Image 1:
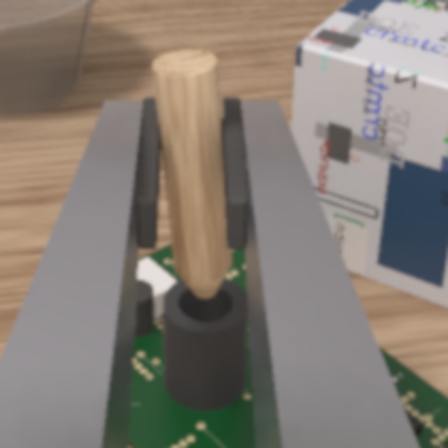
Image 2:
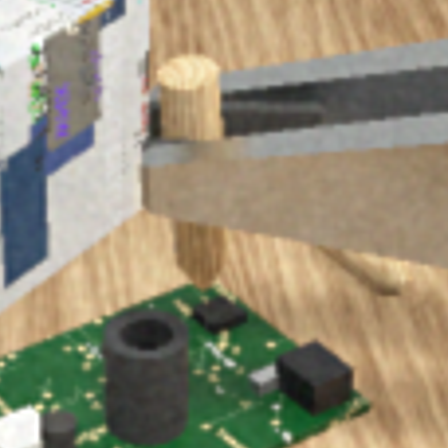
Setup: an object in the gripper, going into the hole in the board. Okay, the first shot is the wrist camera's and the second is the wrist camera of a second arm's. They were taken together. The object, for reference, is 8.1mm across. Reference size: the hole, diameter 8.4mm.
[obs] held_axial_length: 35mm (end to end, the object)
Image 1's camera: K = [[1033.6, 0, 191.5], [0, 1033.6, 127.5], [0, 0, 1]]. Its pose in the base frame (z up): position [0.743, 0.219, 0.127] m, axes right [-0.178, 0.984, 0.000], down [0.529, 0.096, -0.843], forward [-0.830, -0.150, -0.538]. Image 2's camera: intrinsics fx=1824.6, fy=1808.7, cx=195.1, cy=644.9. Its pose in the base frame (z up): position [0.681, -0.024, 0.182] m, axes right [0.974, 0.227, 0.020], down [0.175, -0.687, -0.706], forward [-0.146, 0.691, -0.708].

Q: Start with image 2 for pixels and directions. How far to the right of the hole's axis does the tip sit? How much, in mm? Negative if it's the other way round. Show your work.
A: Tip at (204,283), hole at (146,333)
Gap along the axis ≈ 9.8 mm
Pushed straight in, it lands at (202,336)
Its miss has a component of 56.0 px to the right
Scale that way ≈ 6.56 px/mm
Offset = 56.0 / 6.56 = 8.5 mm
Final answer: 8.5
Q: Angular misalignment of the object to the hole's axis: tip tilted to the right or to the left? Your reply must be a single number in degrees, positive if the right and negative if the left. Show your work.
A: Tip at (204,283)
30 mm back along its center line: (190,107)
If it were straight, that would be at (209,98)
The difference has a component of 18.7 px to the left
At about 7.33 px/mm, that's 18.7 / 7.33 = 2.6 mm
Its top leans asin(2.6 / 30) = 5° that way, so its tip points to the right
Final answer: 5
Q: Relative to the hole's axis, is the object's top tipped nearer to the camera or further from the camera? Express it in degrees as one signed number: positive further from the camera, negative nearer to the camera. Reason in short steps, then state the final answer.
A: Tip at (204,283)
30 mm back along its center line: (190,107)
If it were straight, that would be at (209,98)
The difference has a component of 8.2 px nearer to the camera
At about 3.61 px/mm, that's 8.2 / 3.61 = 2.3 mm
Its top leans asin(2.3 / 30) = 4° that way, so its tip points further from the camera
Final answer: -4
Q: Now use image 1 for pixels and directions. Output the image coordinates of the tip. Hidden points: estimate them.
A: (205,291)
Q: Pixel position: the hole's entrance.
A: (205,302)
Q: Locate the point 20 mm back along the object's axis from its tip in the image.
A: (194,169)
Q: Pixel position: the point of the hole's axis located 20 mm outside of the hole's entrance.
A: (206,196)
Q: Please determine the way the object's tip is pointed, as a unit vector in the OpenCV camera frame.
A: [0.08, 0.88, 0.47]
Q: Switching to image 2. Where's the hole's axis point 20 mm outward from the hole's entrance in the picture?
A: (146,220)
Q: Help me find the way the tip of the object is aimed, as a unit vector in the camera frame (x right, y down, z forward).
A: [0.06, 0.65, 0.76]
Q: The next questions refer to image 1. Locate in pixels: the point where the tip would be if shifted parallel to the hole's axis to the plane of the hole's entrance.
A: (205,341)
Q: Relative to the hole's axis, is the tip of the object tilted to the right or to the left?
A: right
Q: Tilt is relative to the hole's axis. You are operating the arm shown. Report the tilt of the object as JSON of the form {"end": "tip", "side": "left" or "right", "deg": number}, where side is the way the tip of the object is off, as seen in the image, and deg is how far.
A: {"end": "tip", "side": "right", "deg": 5}
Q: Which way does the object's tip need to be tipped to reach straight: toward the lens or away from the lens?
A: Away from the lens, by 5°.
